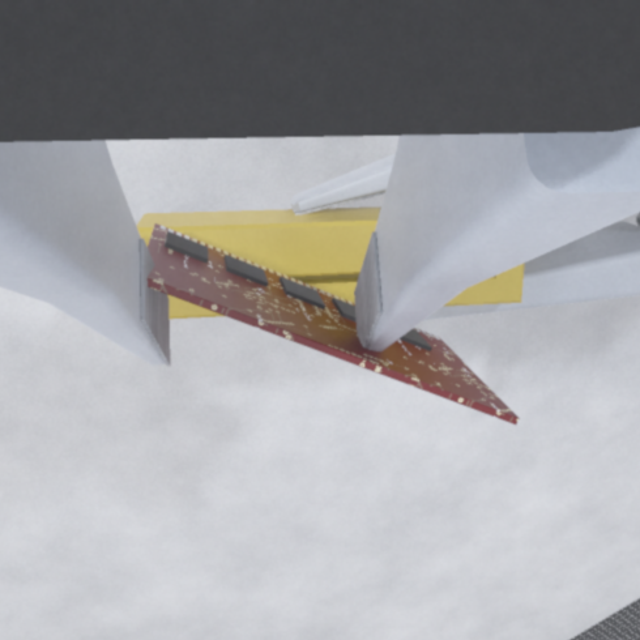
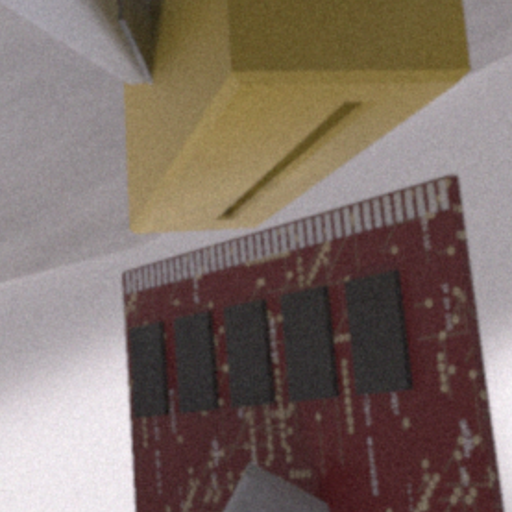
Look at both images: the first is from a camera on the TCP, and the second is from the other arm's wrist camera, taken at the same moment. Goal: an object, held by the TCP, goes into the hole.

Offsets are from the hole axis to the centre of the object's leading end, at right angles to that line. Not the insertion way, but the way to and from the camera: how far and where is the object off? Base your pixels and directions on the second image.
12.4 mm too far from the camera
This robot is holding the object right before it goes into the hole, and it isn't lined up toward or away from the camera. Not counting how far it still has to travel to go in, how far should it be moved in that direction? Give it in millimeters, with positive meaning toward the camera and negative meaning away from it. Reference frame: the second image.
+12.4 mm
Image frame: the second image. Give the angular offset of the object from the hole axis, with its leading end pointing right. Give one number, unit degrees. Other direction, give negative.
-1
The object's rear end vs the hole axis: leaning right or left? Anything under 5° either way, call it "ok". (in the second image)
ok
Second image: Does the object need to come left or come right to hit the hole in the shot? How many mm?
Right, 2.7 mm
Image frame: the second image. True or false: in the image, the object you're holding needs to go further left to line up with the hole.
False
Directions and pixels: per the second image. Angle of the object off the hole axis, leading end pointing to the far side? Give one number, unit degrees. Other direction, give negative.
+1
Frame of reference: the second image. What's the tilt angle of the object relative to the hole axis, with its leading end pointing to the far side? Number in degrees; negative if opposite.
+1
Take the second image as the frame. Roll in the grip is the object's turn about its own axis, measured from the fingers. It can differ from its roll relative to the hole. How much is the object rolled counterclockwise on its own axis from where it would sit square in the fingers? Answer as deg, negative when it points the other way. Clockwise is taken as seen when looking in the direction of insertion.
-25
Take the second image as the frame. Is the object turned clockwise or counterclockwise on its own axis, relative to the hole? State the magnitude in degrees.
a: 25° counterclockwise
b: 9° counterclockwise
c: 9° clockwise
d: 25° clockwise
d
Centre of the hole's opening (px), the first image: (349, 278)
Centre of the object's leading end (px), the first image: (304, 286)
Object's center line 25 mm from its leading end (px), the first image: (318, 311)
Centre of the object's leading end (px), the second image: (260, 231)
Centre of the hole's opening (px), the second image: (275, 175)
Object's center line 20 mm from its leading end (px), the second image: (273, 370)
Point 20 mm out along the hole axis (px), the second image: (286, 323)
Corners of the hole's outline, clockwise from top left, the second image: (220, 218), (345, 106), (366, 106), (233, 217)
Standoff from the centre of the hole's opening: 6.0 mm
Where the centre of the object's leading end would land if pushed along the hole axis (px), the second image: (257, 191)
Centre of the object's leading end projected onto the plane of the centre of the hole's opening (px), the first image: (301, 281)
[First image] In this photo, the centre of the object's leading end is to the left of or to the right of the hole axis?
Left
